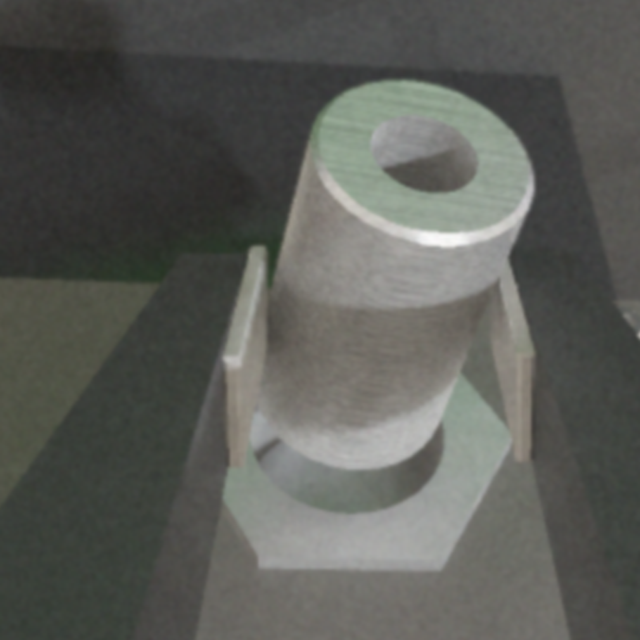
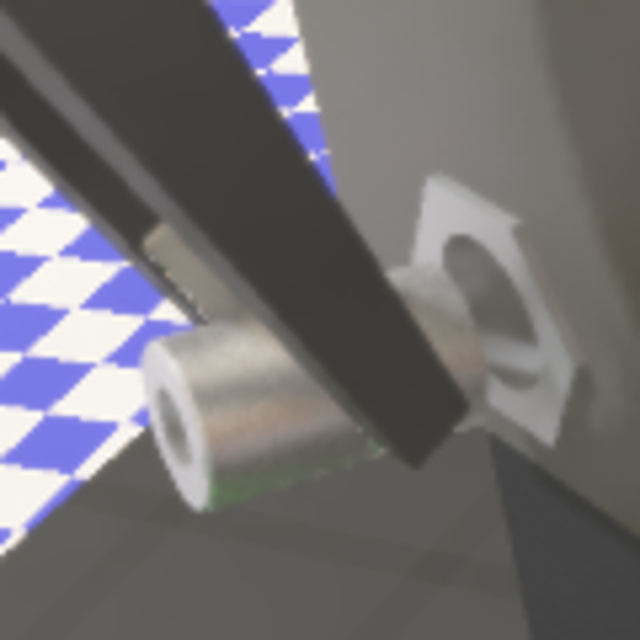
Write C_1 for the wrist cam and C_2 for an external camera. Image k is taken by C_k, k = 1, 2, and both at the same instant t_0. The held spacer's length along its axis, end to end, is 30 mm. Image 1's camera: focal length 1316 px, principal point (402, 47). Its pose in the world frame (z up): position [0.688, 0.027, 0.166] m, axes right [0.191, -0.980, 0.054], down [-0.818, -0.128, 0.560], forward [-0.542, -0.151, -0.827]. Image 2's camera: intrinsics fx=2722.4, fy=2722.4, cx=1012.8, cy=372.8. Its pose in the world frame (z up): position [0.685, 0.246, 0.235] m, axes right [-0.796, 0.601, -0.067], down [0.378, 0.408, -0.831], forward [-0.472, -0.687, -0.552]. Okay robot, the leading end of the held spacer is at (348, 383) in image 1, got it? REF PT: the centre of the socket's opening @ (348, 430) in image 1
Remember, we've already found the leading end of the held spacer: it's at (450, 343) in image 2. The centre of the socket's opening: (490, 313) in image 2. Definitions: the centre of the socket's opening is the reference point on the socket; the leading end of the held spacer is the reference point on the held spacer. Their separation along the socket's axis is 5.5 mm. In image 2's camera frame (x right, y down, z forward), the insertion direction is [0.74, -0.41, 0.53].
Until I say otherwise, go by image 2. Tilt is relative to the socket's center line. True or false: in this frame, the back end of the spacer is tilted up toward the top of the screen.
True

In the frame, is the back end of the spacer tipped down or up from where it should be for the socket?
up

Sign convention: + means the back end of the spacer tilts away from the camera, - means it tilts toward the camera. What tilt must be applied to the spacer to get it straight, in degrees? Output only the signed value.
-3

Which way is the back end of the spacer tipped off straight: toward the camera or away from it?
The back end is tipped away from the camera.
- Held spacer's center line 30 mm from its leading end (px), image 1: (423, 156)
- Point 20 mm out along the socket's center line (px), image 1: (366, 278)
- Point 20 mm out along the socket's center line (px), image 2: (328, 391)
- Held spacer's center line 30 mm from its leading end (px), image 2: (177, 427)
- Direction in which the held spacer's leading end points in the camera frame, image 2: [0.82, -0.29, 0.50]
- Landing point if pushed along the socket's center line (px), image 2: (494, 322)
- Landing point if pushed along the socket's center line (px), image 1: (343, 422)

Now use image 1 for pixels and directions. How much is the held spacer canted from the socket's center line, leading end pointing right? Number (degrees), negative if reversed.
-7
